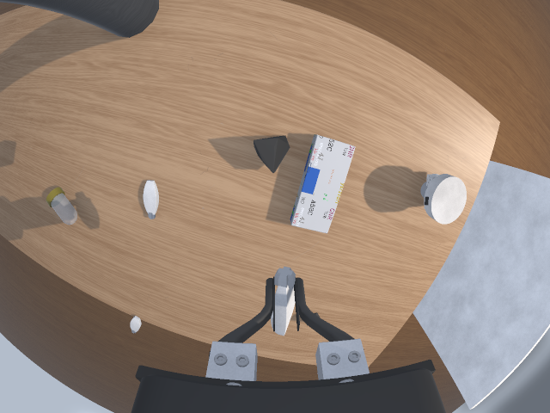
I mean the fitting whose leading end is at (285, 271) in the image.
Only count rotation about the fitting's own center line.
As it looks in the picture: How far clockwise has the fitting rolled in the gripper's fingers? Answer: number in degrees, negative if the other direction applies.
18
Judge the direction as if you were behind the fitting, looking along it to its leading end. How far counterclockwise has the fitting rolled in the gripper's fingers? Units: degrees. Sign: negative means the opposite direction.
18
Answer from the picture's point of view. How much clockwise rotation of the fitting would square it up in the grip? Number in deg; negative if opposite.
-18
